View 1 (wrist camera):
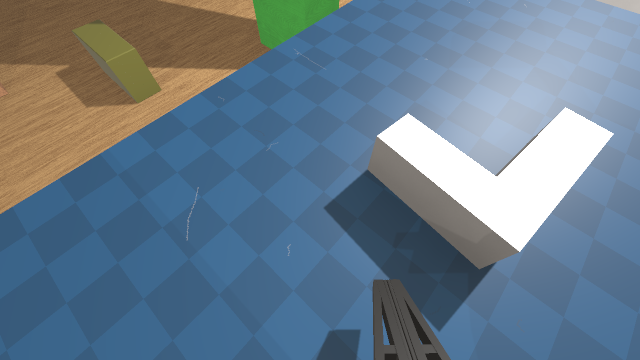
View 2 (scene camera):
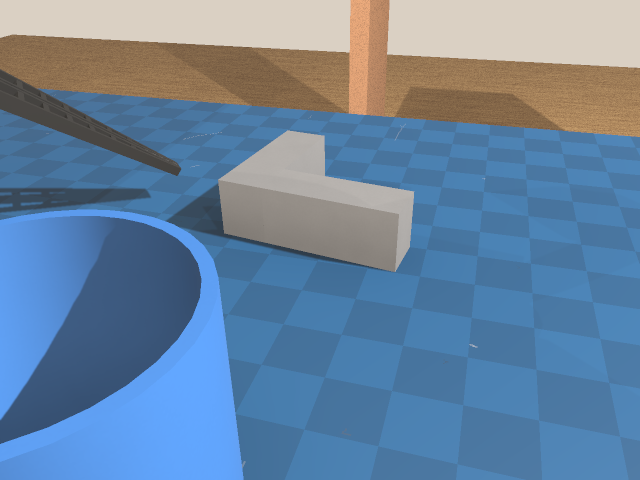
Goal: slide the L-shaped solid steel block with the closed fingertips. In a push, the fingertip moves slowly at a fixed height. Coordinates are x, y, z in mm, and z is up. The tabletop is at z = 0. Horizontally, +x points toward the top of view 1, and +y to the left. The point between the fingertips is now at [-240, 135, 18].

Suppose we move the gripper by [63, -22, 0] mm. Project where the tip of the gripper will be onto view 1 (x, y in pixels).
[412, 157]

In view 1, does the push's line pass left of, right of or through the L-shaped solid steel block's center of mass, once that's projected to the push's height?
Left of it

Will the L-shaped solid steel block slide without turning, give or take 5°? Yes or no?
No

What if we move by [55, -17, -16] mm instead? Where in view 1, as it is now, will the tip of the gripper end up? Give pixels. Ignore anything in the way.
[398, 184]

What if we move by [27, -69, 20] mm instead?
[561, 202]

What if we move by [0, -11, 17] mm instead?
[427, 275]
